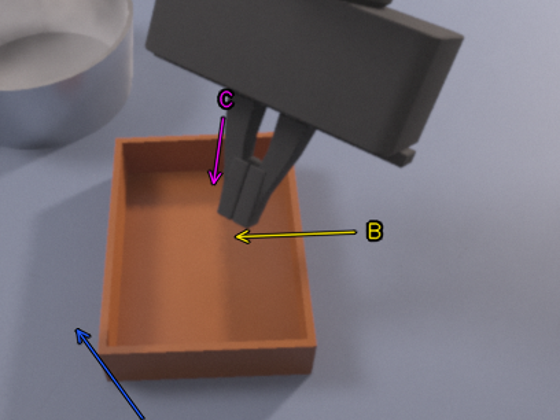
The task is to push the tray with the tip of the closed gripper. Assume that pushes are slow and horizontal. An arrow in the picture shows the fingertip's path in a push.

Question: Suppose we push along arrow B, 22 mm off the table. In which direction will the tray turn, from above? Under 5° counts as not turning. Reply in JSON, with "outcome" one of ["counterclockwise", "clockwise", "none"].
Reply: {"outcome": "none"}

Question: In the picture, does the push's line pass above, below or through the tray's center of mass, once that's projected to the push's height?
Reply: Through it

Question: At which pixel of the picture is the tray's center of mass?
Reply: (206, 252)

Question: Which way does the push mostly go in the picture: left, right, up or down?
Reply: left

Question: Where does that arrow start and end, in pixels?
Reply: From (354, 232) to (237, 236)
